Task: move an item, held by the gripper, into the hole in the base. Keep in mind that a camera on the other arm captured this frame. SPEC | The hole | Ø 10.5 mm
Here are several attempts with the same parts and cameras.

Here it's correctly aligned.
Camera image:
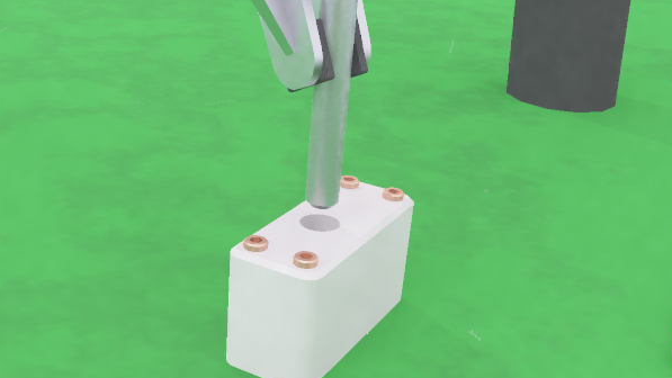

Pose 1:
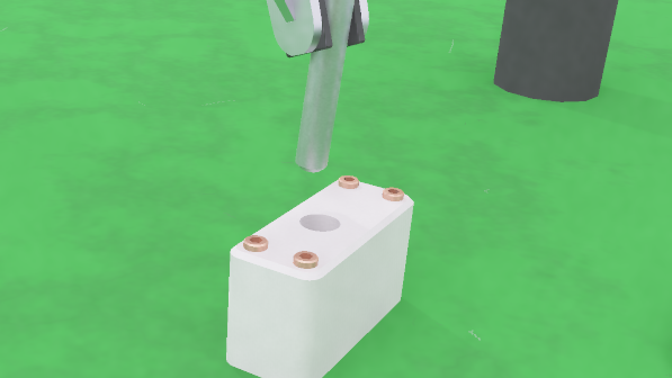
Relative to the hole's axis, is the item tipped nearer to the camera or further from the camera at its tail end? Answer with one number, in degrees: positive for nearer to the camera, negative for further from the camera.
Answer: 1
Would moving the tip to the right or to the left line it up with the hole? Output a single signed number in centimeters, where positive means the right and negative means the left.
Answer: 0.36

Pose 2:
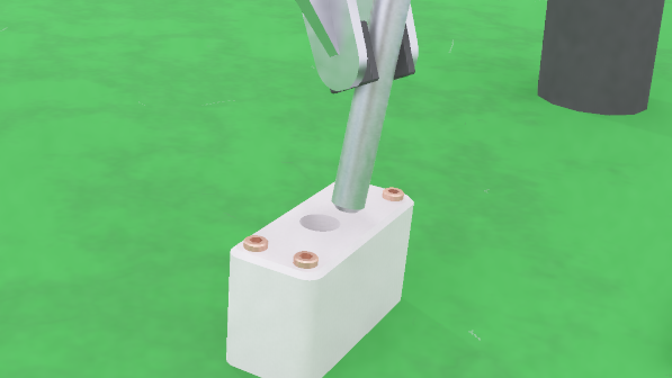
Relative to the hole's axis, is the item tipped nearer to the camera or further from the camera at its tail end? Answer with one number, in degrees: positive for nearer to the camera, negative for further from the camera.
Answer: -7
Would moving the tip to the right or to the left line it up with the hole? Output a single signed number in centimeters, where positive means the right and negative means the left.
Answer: -0.65

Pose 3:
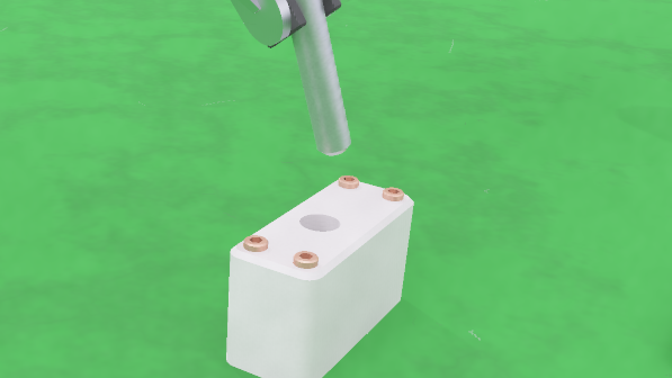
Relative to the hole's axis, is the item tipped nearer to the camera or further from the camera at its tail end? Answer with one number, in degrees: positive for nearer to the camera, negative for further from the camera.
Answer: 7
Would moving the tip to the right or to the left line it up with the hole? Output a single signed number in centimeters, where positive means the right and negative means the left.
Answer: -0.22
